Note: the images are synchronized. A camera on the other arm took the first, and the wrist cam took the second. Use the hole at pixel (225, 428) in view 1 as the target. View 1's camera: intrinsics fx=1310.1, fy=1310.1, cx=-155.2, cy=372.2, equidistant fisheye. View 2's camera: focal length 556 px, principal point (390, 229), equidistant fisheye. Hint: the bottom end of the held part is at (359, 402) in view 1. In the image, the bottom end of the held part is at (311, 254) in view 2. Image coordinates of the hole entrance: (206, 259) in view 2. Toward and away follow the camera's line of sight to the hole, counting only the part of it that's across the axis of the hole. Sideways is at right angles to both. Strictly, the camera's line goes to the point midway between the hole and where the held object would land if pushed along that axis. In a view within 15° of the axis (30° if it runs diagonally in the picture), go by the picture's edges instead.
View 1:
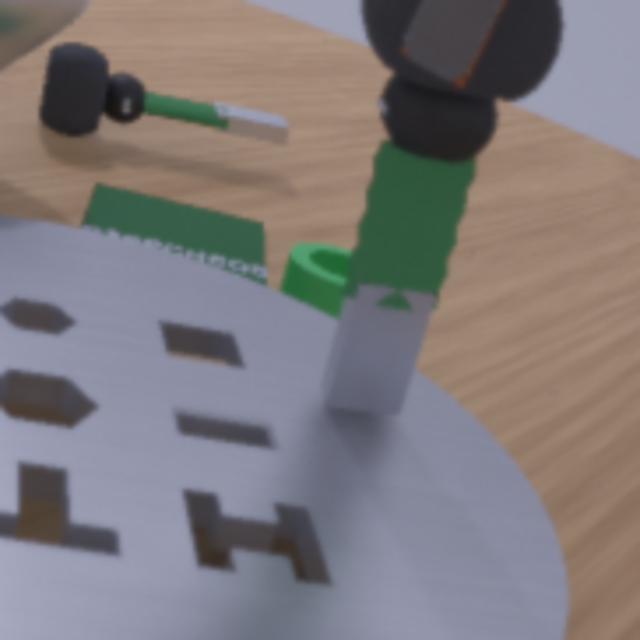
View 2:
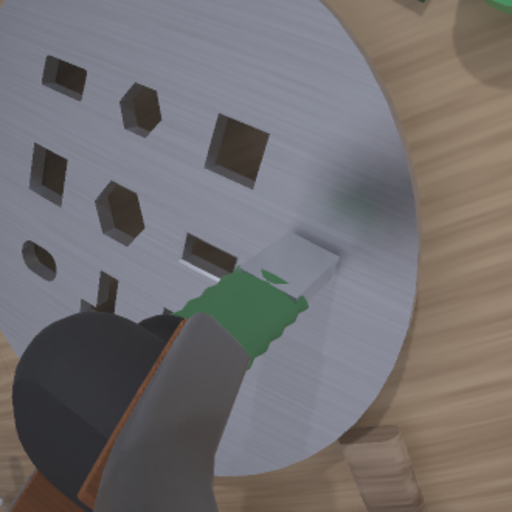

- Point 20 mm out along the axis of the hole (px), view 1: (263, 297)
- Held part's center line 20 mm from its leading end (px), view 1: (393, 284)
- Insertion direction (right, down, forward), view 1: [-0.12, 0.87, 0.47]
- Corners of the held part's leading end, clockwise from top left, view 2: (291, 232), (338, 256), (331, 276), (284, 251)
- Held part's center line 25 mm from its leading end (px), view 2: (250, 305)
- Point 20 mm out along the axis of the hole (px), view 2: (157, 291)
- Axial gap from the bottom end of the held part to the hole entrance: 1.2 mm
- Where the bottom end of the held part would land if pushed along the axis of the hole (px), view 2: (313, 252)
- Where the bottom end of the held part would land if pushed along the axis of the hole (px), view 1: (357, 409)
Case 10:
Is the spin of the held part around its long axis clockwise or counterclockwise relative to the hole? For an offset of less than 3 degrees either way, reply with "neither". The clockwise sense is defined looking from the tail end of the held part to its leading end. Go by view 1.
neither
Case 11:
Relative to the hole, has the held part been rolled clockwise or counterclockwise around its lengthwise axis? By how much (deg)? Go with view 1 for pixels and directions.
1 degree clockwise
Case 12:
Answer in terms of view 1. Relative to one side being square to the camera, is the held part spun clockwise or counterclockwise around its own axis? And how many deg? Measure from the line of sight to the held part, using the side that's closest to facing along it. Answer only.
20 degrees counterclockwise
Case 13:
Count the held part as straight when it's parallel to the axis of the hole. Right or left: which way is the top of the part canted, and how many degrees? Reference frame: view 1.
Left, 2 degrees
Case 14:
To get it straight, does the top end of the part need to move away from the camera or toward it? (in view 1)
Away
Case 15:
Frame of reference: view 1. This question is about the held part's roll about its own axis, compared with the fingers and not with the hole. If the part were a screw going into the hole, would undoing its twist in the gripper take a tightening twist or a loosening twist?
It would take a tightening twist of 28 degrees.
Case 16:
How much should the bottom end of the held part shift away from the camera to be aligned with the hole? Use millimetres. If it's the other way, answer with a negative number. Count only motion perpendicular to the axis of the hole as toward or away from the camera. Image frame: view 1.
-19.8
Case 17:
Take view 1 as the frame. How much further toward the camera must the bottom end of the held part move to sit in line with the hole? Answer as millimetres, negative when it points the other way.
19.8
